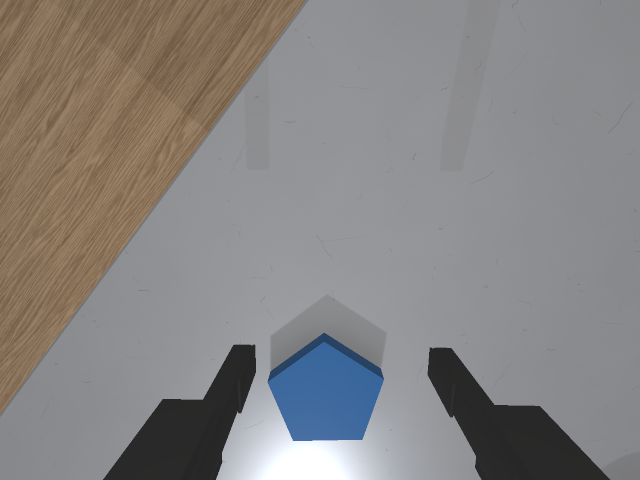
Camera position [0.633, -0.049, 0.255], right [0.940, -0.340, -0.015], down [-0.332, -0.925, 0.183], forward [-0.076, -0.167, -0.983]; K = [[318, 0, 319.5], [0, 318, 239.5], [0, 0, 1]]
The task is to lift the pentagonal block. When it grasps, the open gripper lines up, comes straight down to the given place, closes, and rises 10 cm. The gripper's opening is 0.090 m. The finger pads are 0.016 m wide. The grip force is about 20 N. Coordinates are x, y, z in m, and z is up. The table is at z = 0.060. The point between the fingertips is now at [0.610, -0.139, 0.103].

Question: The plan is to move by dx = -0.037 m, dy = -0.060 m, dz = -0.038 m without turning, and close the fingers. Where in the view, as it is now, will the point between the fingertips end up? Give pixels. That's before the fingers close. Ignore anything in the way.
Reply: [316, 420]

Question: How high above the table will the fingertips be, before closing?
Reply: 0.005 m

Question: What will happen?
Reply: It's held firmly, and lifts cleanly.

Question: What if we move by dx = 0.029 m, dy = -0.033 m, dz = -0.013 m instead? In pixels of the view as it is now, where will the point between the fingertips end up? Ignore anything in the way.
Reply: [407, 380]

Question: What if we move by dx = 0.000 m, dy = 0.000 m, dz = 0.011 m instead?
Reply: [343, 372]
